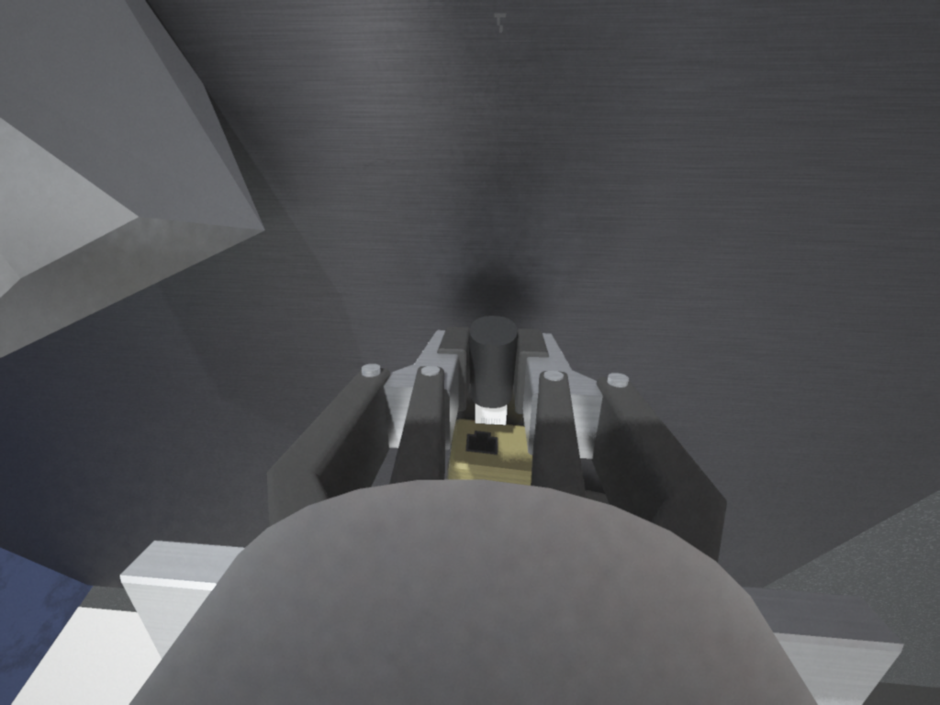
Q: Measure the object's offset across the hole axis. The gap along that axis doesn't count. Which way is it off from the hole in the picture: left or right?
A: Right
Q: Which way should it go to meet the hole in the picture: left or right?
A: Left
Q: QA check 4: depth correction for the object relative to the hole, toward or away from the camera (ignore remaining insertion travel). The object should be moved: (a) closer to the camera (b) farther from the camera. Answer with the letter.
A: b
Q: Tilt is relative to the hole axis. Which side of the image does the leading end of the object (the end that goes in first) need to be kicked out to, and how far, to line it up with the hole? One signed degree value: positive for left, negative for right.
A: 6.6°
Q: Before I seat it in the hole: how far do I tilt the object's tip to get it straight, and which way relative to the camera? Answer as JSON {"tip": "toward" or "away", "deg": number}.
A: {"tip": "toward", "deg": 3.1}
